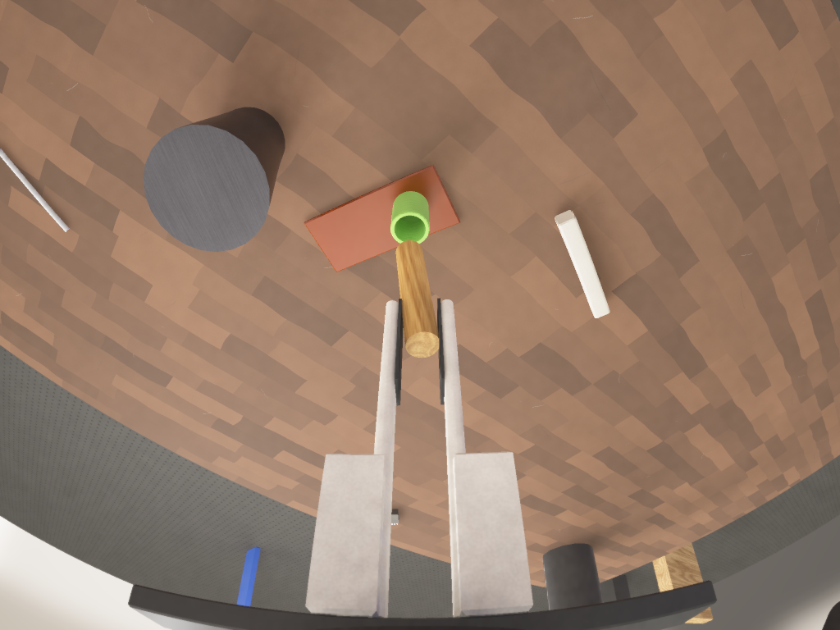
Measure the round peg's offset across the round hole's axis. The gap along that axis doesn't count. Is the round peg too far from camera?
Yes

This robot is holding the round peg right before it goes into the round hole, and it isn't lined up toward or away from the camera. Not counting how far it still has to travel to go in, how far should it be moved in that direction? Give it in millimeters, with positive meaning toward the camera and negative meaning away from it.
+4.2 mm

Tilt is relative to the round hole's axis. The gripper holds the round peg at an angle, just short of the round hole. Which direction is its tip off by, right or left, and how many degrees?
Left, 5.4 degrees

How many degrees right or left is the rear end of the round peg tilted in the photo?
5.4° right.
